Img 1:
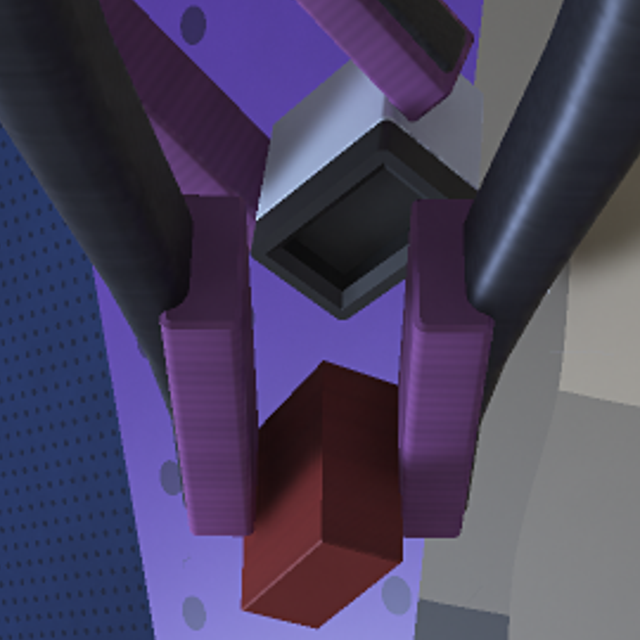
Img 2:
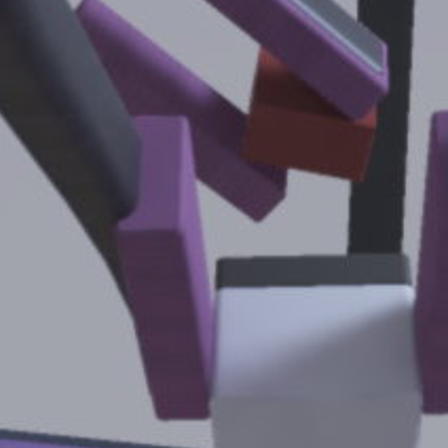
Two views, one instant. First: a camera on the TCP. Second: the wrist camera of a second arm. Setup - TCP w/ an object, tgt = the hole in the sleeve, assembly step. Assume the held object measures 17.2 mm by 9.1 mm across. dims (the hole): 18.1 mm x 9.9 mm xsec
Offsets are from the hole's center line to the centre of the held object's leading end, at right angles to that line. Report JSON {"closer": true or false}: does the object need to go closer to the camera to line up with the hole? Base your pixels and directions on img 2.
{"closer": false}
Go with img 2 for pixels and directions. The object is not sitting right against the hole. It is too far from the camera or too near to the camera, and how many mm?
Too near to the camera, by 3 mm.
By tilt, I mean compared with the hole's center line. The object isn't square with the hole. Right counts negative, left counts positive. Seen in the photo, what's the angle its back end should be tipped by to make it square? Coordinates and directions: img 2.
2°
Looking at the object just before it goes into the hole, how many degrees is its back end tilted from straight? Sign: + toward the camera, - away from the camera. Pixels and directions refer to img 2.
-9°
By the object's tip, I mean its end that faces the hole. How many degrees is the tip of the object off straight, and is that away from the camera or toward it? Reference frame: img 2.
9°, toward the camera
